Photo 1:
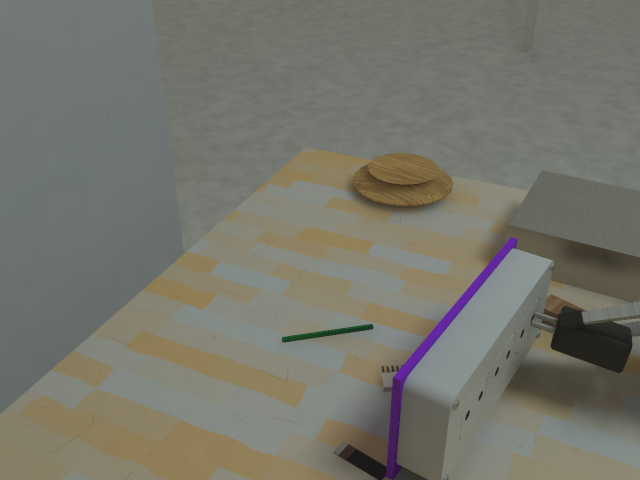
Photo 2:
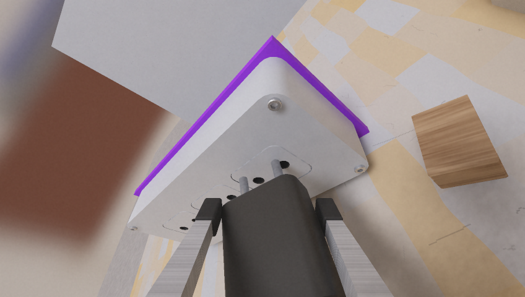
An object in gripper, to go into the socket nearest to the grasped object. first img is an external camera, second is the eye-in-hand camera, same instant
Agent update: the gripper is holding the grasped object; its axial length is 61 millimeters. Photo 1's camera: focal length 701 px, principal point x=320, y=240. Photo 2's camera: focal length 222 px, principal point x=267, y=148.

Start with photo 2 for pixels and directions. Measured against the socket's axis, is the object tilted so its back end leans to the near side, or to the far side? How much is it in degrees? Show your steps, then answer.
If it were straight, the object would be seen about 54° from end-on
It's seen about 51° from end-on
Its back end leans 54 - 51 = 3° to the near side, so its tip points to the far side
Answer: near side, 3 degrees
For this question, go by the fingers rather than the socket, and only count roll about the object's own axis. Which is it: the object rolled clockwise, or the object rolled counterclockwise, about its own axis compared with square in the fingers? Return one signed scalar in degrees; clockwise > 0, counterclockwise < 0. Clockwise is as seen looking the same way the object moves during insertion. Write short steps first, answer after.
Across its tip, its midline runs from x=239, y=180 to x=278, y=159
Square in the fingers, that would run from x=235, y=173 to x=281, y=166
So it's rolled about 30° counterclockwise
Answer: -30
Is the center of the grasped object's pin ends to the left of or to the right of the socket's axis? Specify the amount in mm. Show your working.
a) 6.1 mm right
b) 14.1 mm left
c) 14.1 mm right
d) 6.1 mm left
Tip at x=258, y=170, socket at x=270, y=173
Gap along the axis ≈ 2.2 mm
Pushed straight in, it lands at x=258, y=166
Its miss has a component of 11.7 px left
Scale that way ≈ 1.93 px/mm
Offset = 11.7 / 1.93 = 6.1 mm
Answer: d
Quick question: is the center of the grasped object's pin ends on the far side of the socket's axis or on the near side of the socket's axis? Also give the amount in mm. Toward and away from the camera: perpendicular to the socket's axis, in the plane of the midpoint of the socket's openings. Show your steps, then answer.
Photo 2: tip at x=258, y=170, socket at x=270, y=173
Photo 1: tip at x=532, y=317, socket at x=527, y=326
Let g be the gap along the axis, d the offset away from photo 2's camera, and s the offset to the right in photo 2
s ≈ -6.0 mm
In photo 2 it looks -1.5 mm out along the axis: 0.81 g + 0.58 d + 0.02 s = -1.5
In photo 1 it looks -6.4 mm across the axis (down is positive): 0.98 d + 0.18 s = -6.4
Solving: g = 2.2 mm, d = -5.4 mm
Answer: near side, 5.4 mm
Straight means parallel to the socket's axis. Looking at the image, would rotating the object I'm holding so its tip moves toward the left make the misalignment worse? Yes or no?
Yes
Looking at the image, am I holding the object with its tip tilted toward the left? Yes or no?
Yes
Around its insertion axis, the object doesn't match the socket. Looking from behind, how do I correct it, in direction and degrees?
Counter-clockwise by 18°
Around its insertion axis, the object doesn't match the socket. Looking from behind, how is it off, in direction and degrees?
Clockwise by 18°
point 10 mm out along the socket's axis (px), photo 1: x=541, y=331
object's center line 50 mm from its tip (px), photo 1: x=609, y=344
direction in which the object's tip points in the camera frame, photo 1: [-0.90, -0.31, 0.30]
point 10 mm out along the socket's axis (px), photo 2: x=270, y=189
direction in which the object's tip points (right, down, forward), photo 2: [-0.19, -0.70, 0.69]
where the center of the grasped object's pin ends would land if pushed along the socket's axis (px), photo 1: x=529, y=316
